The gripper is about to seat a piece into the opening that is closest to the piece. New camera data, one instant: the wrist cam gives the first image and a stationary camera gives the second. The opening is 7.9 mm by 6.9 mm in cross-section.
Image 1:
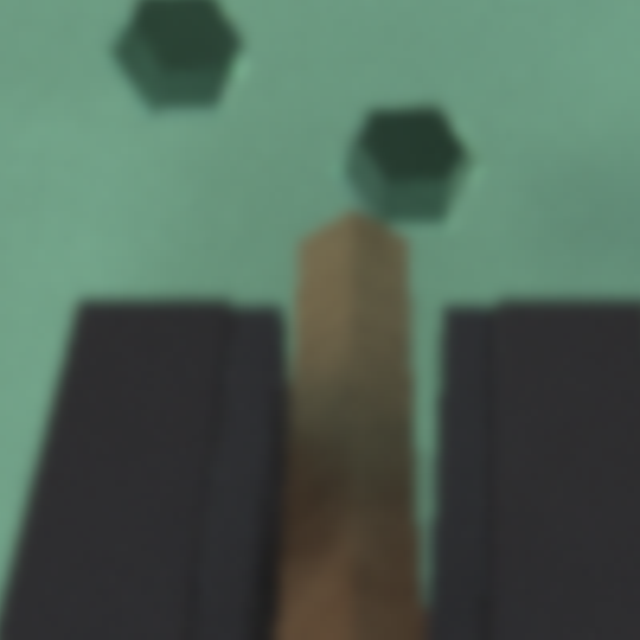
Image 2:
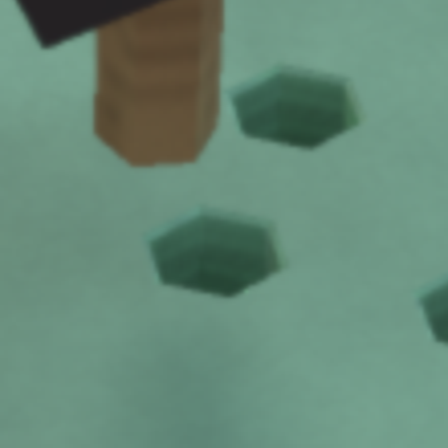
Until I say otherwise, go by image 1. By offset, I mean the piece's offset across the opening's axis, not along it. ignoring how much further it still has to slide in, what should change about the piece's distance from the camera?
make it closer

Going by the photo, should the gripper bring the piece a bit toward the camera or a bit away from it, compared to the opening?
A bit toward the camera, 3.4 mm.

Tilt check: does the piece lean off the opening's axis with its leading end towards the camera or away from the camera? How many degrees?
Away, 2 degrees

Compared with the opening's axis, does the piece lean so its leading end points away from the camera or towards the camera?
Away

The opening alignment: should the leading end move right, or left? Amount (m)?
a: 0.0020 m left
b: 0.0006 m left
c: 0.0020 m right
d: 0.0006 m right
c

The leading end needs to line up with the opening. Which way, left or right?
Right
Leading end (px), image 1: [353, 270]
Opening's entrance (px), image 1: [408, 168]
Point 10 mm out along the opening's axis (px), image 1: [396, 242]
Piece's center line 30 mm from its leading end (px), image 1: [352, 543]
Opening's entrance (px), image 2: [214, 251]
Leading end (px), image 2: [156, 129]
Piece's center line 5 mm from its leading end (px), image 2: [158, 60]
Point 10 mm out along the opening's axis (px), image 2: [216, 106]
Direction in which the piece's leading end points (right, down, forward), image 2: [-0.02, 0.73, 0.68]
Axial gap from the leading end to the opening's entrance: 0.0069 m
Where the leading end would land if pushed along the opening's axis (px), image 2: [156, 228]
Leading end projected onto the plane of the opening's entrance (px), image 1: [363, 219]

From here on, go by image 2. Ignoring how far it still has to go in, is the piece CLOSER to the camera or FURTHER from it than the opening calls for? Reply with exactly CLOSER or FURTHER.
FURTHER

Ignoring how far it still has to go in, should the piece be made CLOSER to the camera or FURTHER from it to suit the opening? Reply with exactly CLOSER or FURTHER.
CLOSER

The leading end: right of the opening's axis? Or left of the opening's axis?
Left

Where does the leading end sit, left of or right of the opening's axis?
Left
